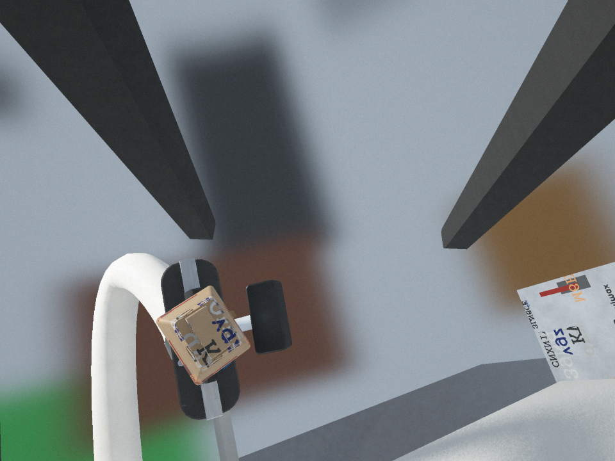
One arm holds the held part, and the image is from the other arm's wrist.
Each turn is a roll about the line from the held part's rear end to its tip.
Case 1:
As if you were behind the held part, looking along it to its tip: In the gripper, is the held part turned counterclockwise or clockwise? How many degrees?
clockwise, 22°
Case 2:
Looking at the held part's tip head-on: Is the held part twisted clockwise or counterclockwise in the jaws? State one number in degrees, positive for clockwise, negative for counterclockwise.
-22
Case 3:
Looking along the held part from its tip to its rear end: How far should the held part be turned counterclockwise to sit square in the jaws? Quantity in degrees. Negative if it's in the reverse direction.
-22
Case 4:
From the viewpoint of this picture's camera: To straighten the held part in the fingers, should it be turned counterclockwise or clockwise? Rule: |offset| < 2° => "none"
clockwise
